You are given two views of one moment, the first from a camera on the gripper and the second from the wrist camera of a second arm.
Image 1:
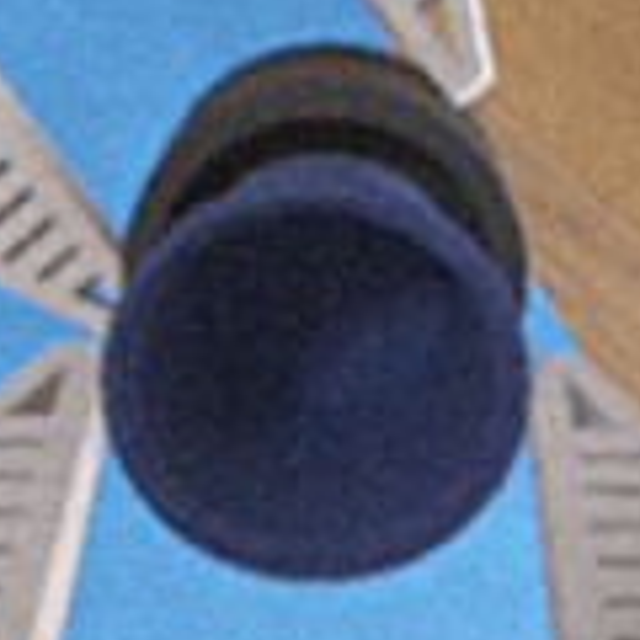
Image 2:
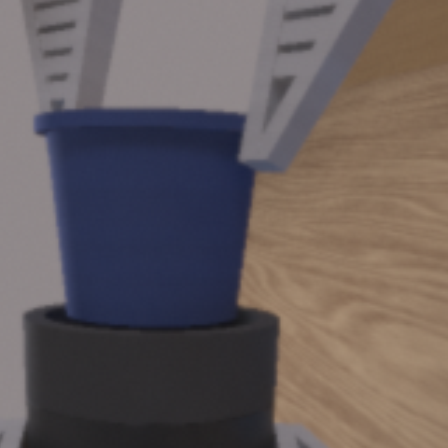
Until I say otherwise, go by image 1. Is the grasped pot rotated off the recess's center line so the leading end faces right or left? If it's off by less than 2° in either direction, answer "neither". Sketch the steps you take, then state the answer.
Leading end at [325, 287]
20 mm back along its center line: [319, 364]
If it were straight, that would be at [319, 364]
The difference has a component of 0.0 px right
At about 12.79 px/mm, that's 0.0 / 12.79 = 0.0 mm
Its rear end leans asin(0.0 / 20) = 0° that way
Answer: neither
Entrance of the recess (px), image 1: [325, 287]
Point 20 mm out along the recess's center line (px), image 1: [319, 364]
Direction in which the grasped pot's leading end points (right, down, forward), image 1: [-0.04, -0.36, 0.93]
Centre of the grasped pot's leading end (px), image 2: [151, 313]
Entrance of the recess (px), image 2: [151, 314]
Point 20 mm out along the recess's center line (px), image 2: [153, 169]
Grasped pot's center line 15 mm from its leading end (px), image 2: [153, 206]
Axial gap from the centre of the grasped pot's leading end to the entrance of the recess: 0.1 mm
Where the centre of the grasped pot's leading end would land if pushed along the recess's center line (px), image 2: [151, 314]
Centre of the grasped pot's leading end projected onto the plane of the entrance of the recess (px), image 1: [325, 287]
